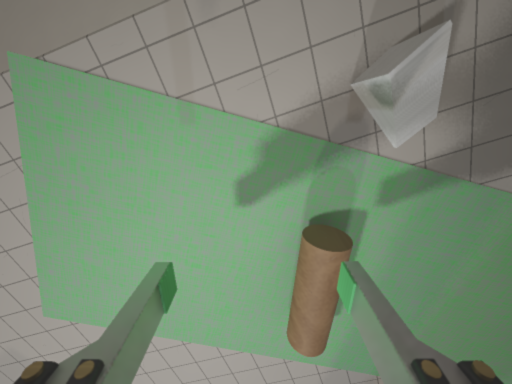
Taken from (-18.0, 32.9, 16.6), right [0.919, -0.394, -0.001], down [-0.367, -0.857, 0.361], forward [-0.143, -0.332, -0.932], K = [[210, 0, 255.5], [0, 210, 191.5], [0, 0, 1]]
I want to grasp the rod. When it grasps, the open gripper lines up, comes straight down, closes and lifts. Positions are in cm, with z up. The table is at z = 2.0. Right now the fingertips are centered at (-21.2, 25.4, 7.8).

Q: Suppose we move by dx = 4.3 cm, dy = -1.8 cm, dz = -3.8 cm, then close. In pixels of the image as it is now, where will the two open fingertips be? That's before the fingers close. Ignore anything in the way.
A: (260, 235) and (385, 235)

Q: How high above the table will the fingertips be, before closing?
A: 2.1 cm

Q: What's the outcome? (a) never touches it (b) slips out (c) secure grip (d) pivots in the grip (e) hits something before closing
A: c

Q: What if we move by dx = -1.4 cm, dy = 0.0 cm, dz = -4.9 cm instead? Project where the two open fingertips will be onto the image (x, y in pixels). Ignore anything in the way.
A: (182, 234) and (296, 233)

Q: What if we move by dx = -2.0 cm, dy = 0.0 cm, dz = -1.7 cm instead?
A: (157, 265) and (297, 265)

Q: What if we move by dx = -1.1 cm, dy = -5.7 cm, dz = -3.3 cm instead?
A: (216, 302) and (328, 302)

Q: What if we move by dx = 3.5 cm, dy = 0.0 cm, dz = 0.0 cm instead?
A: (234, 254) and (405, 254)
